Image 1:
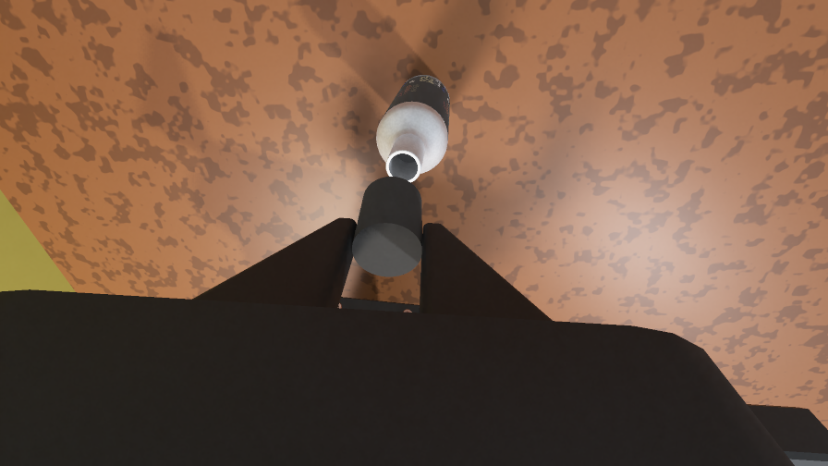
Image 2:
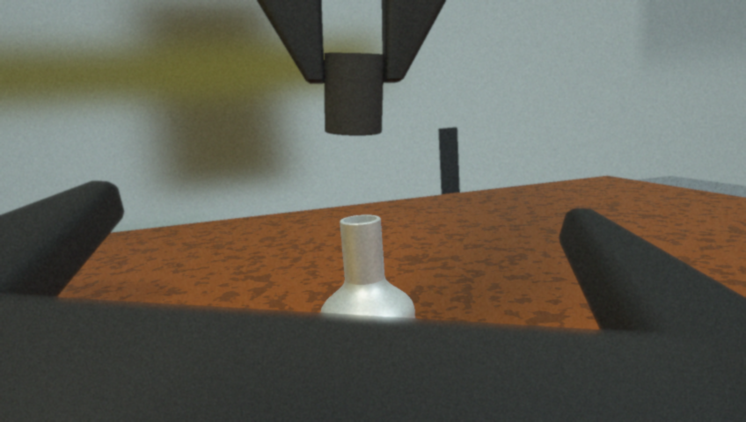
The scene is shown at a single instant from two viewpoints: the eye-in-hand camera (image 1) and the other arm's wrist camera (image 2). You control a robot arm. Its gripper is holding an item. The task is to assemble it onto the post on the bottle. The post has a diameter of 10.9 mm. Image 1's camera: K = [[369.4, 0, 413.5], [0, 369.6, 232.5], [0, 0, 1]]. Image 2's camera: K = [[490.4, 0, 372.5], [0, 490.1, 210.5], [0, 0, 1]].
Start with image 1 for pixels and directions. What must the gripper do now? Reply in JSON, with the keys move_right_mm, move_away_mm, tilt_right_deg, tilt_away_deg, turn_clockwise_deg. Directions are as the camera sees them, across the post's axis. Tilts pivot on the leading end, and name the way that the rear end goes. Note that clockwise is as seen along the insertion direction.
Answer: {"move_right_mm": 0.0, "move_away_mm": 0.1, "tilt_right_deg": -6, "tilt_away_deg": -4, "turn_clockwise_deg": 0}
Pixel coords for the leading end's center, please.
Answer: (392, 201)
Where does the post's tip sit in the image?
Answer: (403, 167)
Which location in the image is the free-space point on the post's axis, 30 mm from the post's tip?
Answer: (388, 216)
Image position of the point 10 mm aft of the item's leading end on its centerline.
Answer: (389, 225)
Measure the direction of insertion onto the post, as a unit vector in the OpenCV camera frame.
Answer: [0.09, -0.53, 0.84]
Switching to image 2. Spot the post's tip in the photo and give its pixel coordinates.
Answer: (360, 219)
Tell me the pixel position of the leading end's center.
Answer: (353, 132)
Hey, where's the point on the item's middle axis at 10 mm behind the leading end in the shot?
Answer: (353, 92)
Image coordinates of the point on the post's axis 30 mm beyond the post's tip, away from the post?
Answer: (350, 103)
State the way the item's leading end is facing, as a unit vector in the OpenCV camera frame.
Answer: [-0.02, 0.96, 0.28]
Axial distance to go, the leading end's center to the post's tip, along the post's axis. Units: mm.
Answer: 22.9 mm
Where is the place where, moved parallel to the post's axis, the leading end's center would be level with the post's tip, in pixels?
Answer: (360, 219)
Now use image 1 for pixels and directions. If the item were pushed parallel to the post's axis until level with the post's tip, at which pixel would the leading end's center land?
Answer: (403, 167)
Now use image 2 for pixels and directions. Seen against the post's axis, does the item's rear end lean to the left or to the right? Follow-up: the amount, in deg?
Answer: 5 degrees right
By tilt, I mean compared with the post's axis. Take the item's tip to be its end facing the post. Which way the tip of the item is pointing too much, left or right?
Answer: It points too much to the left.
